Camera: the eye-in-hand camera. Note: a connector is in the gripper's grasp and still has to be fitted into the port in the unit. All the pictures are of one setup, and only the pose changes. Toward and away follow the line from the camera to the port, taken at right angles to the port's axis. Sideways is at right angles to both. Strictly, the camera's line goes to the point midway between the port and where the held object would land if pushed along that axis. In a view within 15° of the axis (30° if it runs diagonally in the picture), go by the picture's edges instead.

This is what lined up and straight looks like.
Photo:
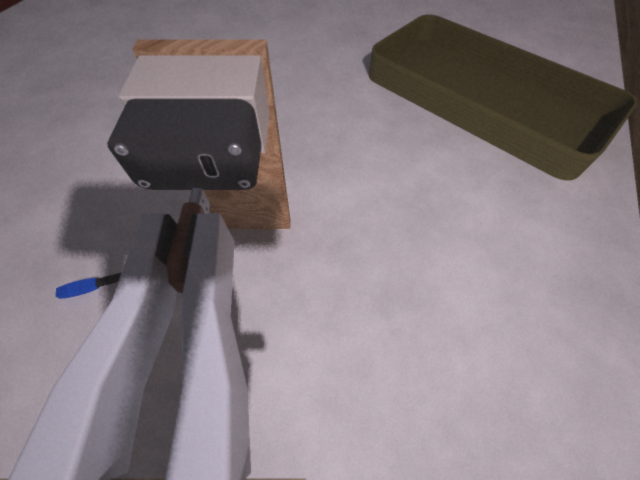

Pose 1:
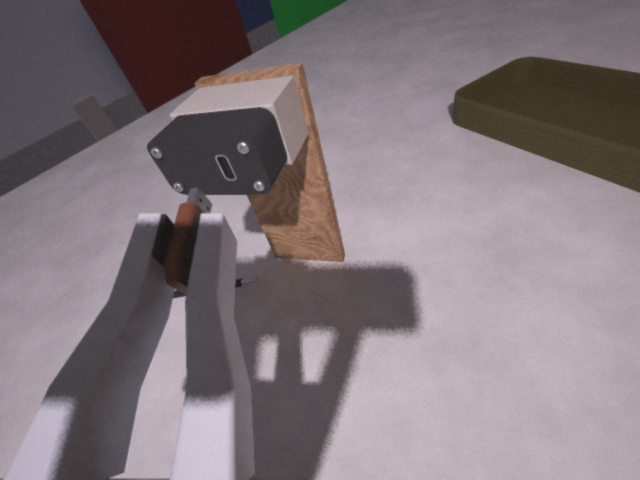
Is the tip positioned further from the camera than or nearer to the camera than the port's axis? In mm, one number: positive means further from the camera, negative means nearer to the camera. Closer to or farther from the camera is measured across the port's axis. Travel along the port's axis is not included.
-1.3
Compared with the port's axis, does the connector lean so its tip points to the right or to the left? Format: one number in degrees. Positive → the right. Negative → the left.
-17
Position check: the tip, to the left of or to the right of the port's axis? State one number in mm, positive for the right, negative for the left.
-1.0

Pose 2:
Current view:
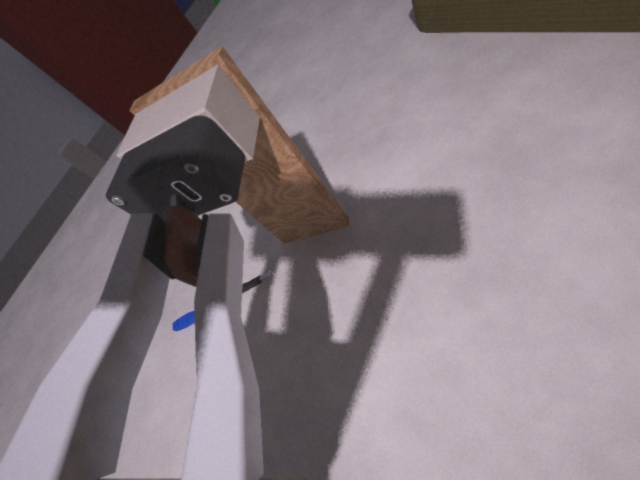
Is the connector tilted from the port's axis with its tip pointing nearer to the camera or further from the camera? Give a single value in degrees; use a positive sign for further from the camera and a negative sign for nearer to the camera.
18
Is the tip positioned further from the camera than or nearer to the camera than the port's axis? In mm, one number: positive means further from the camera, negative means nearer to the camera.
-4.2
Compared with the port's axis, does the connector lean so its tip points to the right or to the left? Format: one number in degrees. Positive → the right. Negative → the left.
-12
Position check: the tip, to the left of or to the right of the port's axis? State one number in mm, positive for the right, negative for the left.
0.2

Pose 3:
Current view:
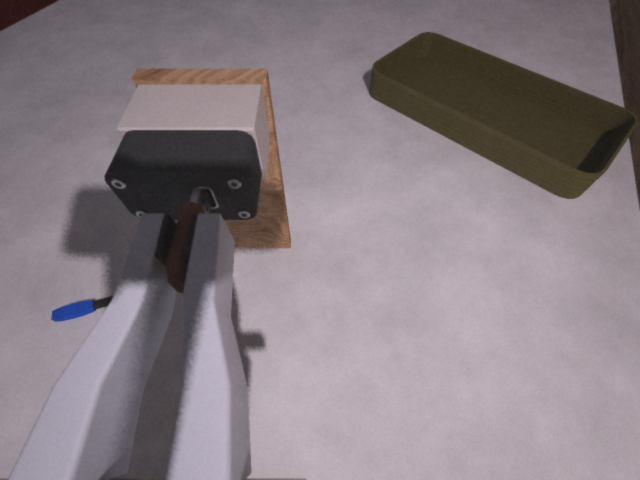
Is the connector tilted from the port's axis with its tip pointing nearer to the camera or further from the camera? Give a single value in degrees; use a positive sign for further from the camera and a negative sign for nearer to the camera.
0
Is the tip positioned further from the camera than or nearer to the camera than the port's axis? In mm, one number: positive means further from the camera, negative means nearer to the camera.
-3.6
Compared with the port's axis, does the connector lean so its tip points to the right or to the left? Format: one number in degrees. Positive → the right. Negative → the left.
0
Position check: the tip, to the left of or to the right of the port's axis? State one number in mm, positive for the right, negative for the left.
-2.3

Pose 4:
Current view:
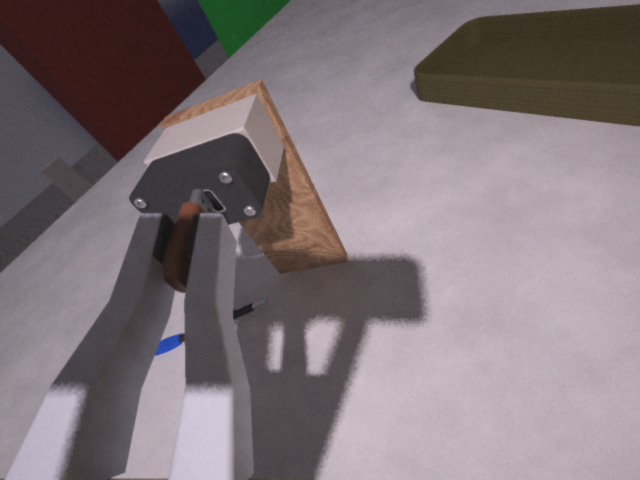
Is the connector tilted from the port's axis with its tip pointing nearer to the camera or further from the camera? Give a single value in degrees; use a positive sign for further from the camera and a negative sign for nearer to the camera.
-4
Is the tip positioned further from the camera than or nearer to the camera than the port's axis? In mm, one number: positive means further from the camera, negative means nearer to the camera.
-8.1
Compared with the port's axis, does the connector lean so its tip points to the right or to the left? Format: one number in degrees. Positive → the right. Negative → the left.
-4
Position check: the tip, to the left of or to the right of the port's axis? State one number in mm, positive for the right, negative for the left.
-3.7

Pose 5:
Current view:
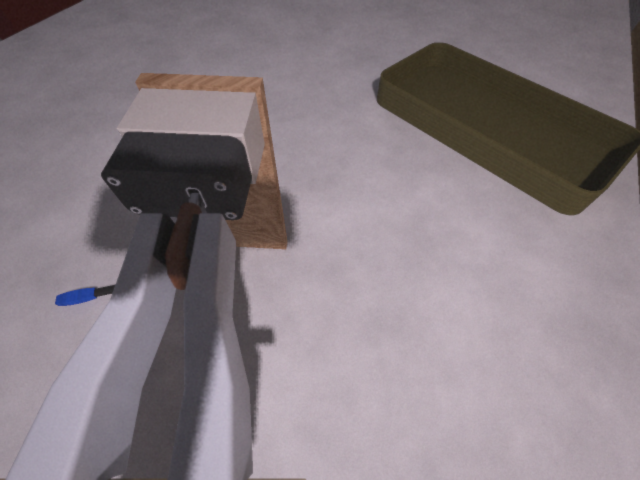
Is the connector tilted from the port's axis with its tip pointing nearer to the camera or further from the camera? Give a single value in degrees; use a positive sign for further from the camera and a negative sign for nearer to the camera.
14
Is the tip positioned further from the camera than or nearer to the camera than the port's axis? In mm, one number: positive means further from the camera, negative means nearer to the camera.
-9.2
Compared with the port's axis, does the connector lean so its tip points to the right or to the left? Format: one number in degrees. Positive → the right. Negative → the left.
-2
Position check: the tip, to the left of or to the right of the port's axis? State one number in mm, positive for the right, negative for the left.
1.5

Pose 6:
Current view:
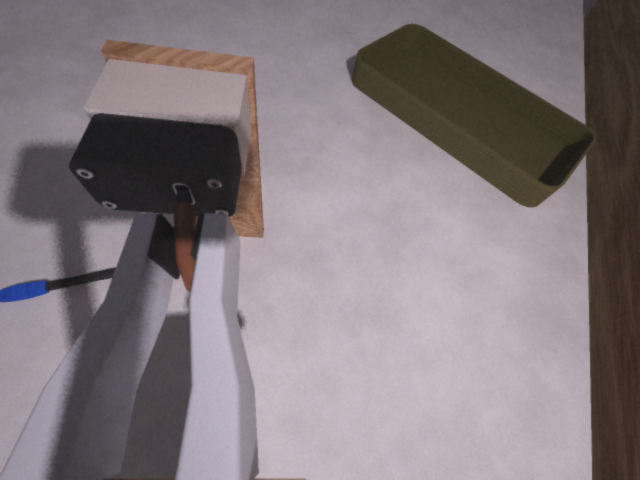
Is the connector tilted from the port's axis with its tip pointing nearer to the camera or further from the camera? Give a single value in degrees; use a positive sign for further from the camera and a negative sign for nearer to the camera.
13
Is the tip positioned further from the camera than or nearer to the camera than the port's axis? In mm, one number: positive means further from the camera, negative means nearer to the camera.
1.6
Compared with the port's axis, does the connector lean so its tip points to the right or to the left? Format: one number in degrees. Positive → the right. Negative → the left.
-12
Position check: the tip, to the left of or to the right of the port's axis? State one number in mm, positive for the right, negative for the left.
0.5

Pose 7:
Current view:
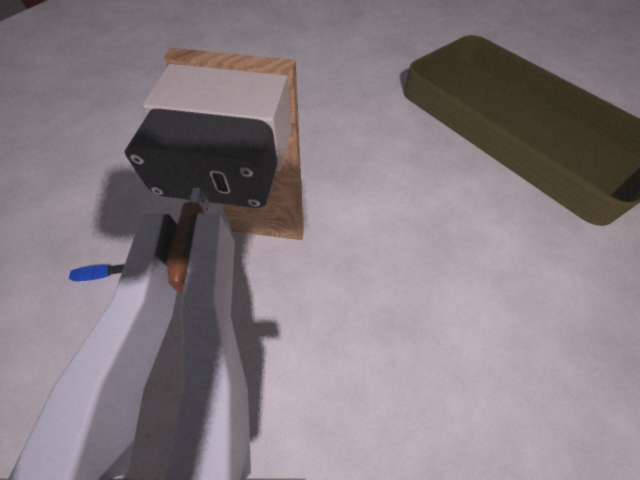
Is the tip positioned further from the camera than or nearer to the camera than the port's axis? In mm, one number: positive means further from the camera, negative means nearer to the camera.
-1.7
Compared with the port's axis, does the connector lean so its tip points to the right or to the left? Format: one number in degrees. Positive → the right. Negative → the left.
-7
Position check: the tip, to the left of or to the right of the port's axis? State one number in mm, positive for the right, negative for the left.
-4.7
